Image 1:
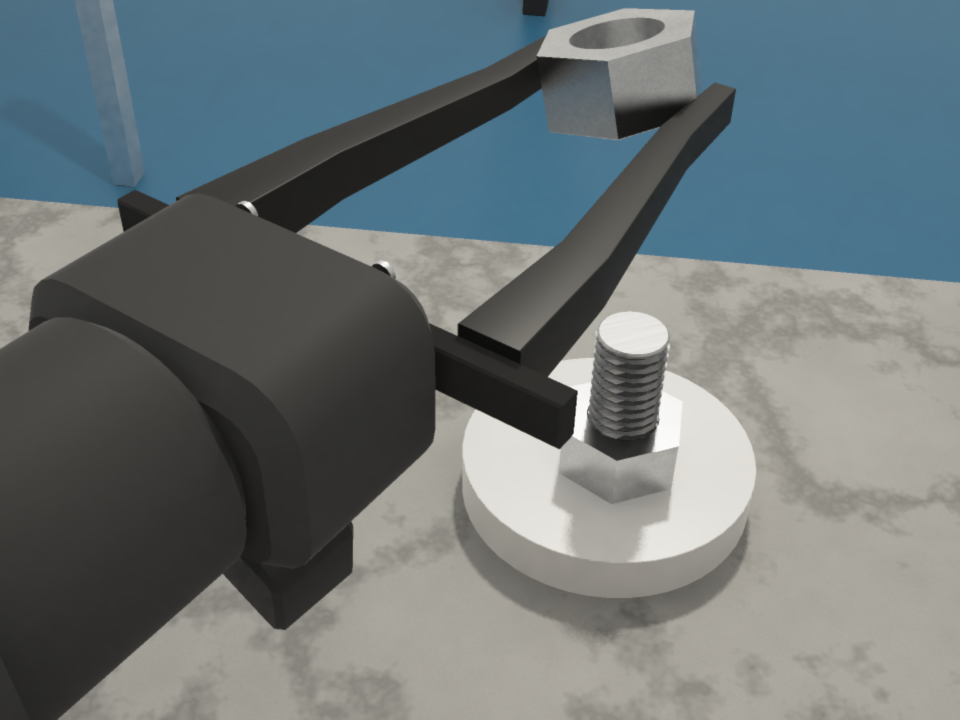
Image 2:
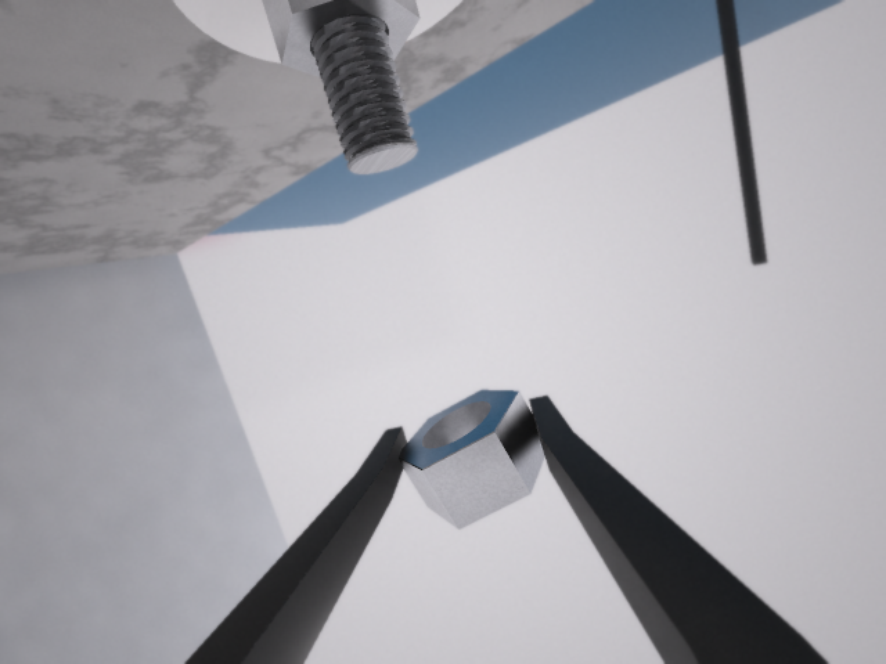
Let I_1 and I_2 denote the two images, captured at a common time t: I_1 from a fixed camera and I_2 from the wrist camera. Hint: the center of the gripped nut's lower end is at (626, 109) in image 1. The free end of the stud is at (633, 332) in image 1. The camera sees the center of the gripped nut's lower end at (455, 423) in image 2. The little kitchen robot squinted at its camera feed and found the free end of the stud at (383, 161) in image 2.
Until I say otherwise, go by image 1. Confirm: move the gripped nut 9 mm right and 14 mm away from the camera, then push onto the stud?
Not yet. Tilt the gripped nut's rear end 13° right and 7° towards the camera, pivoting on its leading end. Then make that move, and push it straight on.
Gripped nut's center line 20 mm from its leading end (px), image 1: (616, 34)
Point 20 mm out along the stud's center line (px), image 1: (640, 281)
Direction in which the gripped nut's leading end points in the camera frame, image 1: [0.19, 0.85, 0.50]
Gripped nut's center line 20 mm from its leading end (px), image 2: (486, 475)
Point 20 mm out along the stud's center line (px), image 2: (401, 224)
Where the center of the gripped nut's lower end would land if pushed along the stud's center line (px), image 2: (377, 145)
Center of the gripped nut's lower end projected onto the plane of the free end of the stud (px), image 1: (600, 356)
